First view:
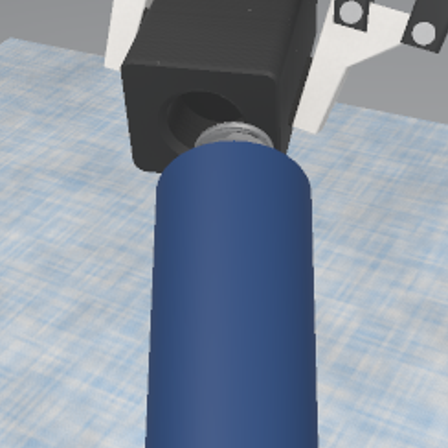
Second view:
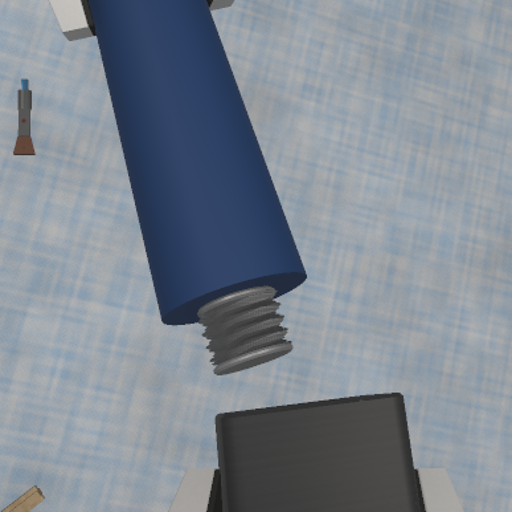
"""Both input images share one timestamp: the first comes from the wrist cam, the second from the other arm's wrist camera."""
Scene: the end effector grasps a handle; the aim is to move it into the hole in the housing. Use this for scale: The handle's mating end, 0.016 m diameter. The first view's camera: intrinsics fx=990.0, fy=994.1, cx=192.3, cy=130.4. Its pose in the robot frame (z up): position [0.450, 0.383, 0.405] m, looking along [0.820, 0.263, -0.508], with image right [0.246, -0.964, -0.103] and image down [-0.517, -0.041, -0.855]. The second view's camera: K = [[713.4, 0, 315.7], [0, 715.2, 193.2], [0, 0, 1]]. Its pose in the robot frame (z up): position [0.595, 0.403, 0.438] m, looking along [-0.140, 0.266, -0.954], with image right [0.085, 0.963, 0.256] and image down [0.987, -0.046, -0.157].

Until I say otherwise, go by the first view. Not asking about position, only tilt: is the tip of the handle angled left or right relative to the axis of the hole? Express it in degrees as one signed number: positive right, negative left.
-11.7

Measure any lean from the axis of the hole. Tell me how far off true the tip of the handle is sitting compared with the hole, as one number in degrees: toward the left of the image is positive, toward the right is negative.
11.7°

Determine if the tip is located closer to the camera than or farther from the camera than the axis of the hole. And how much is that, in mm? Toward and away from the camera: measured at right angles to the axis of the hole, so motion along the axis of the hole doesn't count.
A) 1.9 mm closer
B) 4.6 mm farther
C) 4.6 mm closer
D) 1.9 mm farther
C

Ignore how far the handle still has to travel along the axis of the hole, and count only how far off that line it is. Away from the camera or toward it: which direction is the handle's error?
Toward the camera.

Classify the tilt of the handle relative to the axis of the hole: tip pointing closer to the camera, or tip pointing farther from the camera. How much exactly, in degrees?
closer, 0.7°
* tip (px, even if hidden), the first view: (233, 149)
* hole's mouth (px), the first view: (203, 128)
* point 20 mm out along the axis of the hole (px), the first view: (180, 194)
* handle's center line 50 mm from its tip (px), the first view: (232, 374)
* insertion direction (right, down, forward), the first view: [0.23, -0.63, 0.74]
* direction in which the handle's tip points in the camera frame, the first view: [0.04, -0.69, 0.73]
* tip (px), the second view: (254, 362)
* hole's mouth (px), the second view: (300, 404)
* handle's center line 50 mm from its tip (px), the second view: (184, 126)
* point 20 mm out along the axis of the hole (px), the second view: (288, 298)
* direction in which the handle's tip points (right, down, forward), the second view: [0.31, 0.90, -0.29]
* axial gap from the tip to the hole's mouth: 8.4 mm
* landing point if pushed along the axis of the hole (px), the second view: (259, 409)
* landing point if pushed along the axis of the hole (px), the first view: (242, 122)

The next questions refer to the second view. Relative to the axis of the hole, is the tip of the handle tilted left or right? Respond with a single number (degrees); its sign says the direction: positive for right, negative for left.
11.4

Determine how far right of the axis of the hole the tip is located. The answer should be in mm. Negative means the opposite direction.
-7.6
